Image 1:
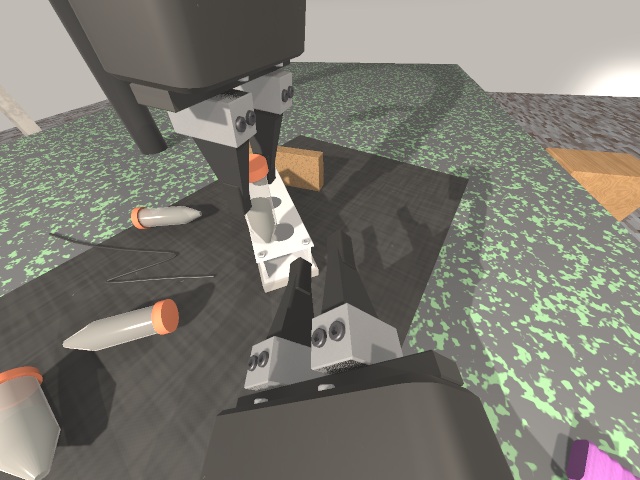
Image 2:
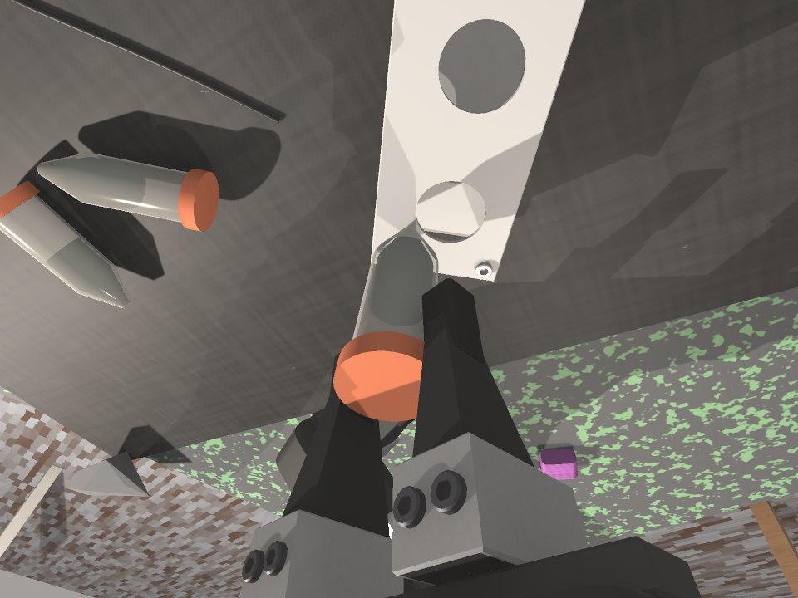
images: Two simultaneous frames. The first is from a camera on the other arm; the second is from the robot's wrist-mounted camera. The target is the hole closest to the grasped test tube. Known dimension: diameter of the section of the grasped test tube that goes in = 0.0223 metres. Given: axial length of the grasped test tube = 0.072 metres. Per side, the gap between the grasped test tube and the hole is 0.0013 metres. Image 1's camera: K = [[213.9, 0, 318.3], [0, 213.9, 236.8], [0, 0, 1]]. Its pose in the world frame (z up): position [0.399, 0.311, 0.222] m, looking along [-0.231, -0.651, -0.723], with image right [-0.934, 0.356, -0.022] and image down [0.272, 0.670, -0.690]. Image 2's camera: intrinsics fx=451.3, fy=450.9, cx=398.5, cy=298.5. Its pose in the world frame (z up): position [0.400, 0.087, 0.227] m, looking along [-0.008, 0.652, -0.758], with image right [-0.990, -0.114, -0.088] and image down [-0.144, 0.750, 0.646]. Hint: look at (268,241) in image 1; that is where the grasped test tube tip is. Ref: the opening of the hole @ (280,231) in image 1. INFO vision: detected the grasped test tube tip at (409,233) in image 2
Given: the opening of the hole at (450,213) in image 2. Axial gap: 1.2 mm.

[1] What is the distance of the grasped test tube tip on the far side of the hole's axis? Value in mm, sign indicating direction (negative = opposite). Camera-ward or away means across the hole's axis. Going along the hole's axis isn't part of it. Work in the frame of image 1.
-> -10.5
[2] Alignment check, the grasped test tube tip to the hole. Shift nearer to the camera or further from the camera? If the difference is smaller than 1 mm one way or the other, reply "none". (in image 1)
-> Further
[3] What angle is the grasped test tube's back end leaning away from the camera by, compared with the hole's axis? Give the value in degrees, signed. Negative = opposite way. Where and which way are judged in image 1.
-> 0.5
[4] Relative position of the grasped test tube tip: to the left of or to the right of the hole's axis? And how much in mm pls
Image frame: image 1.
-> Left, 12.8 mm
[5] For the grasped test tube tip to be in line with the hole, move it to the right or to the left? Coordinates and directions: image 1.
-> Right
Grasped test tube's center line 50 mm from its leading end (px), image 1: (253,193)
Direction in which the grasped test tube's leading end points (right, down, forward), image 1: [0.03, 0.69, 0.72]
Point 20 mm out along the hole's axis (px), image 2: (450,244)
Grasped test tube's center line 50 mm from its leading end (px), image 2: (396,326)
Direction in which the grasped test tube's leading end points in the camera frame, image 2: [0.09, -0.64, 0.76]
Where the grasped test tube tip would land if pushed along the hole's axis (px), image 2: (409,231)
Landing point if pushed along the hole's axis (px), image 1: (268,242)
